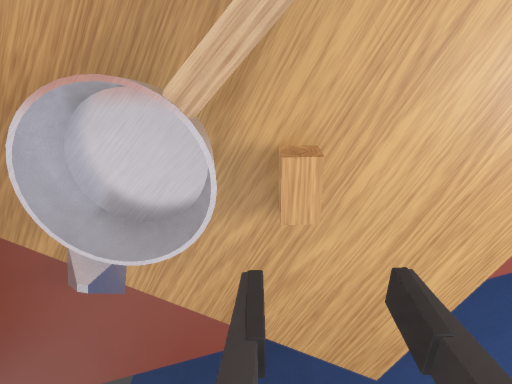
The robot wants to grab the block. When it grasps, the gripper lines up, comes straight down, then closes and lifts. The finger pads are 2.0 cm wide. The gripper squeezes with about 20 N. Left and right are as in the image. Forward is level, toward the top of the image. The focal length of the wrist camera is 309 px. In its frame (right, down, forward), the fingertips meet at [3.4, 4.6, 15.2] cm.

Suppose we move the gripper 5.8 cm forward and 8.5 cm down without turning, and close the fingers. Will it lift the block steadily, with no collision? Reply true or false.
false

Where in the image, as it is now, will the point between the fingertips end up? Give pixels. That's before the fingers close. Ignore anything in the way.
[306, 127]

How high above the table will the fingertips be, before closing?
1.6 cm

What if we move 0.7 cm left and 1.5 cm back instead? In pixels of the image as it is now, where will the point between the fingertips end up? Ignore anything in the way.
[309, 309]

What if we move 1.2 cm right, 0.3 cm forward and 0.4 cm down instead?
[347, 275]
